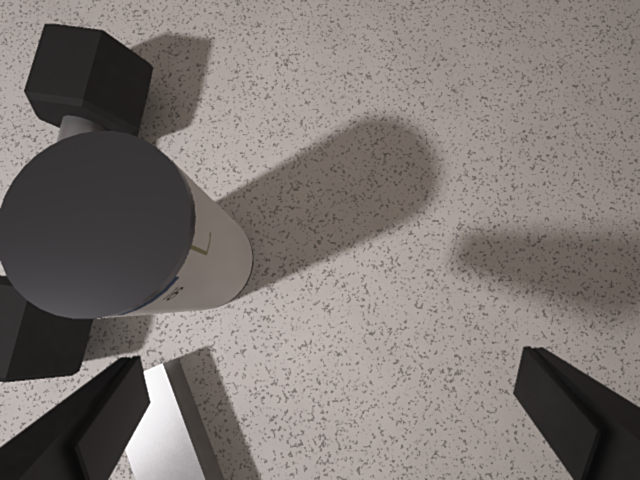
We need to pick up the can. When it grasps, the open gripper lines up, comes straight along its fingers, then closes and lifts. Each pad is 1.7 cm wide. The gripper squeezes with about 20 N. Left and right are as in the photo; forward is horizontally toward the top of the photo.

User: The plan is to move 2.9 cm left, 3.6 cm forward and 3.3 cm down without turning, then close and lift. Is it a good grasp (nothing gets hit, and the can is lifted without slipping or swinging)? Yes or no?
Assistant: No
